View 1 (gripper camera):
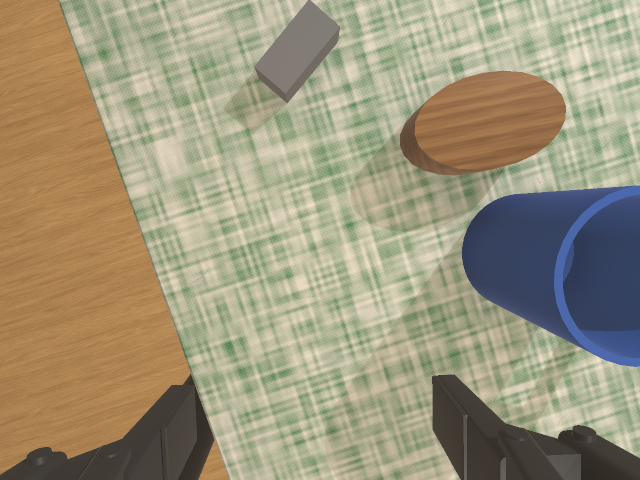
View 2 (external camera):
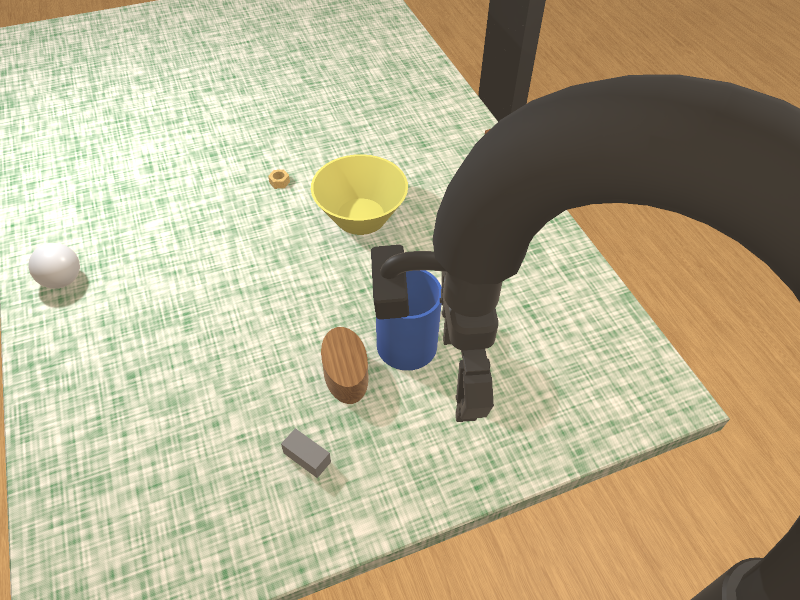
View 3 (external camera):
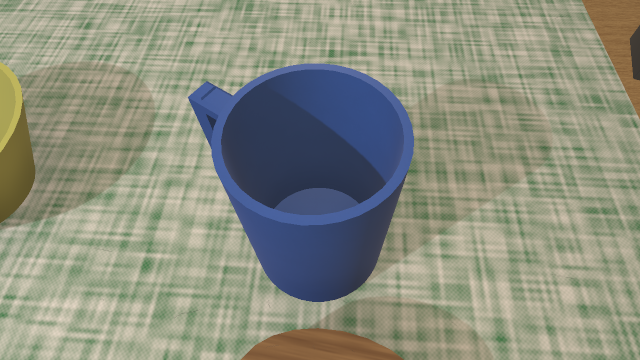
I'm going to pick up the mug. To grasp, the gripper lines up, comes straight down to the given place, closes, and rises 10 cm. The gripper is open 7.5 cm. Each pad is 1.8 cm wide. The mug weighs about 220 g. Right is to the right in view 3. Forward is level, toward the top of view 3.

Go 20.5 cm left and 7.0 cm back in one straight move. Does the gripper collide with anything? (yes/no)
no
